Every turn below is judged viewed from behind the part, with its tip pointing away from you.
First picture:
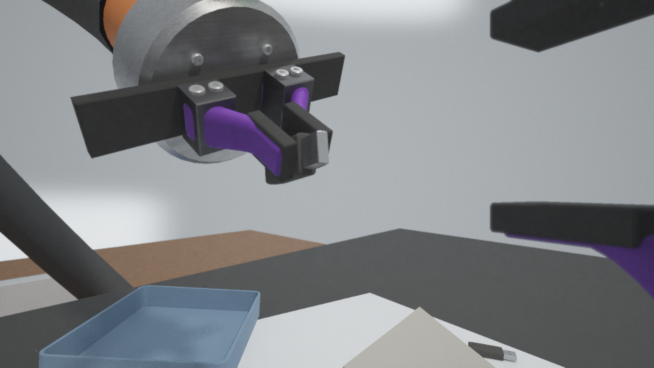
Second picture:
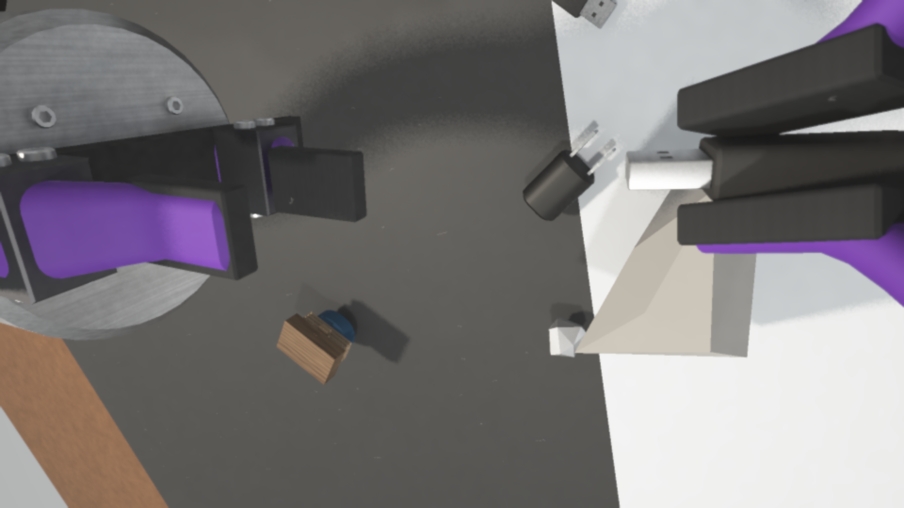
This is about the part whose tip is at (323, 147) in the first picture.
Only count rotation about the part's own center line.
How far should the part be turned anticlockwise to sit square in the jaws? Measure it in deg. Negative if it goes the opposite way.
-20
